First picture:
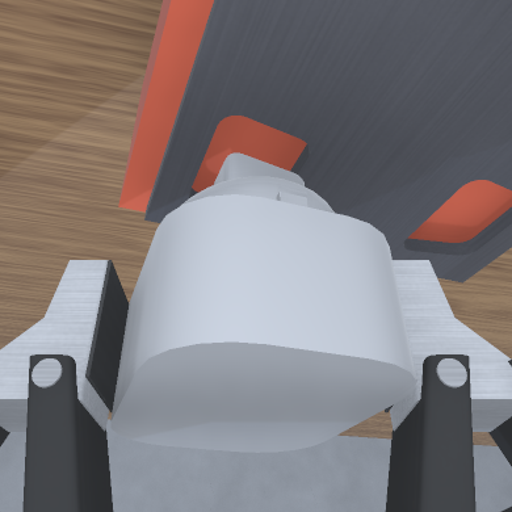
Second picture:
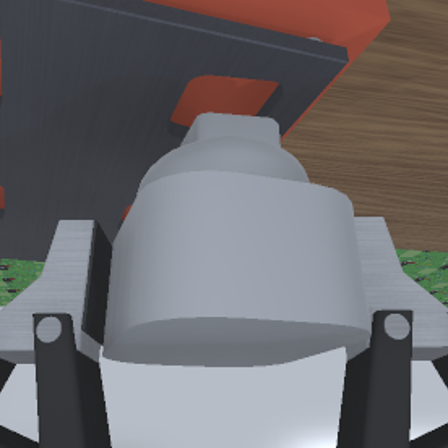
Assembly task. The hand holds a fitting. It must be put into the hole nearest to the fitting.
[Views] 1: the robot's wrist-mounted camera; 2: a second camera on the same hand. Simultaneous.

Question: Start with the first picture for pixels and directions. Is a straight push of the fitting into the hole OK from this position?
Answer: Yes. It's lined up and straight, so push it straight in.
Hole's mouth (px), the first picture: (248, 172)
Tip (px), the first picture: (248, 199)
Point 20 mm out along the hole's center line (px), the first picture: (248, 241)
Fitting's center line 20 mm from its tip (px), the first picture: (248, 274)
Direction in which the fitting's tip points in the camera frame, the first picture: [0.00, -0.78, 0.62]
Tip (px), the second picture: (220, 142)
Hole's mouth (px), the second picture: (220, 114)
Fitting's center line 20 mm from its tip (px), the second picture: (221, 219)
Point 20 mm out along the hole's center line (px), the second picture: (221, 185)
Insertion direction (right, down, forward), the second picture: [0.00, -0.86, 0.51]
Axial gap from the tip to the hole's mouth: 8.4 mm
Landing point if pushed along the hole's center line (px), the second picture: (220, 114)
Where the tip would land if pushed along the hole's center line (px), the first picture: (248, 172)
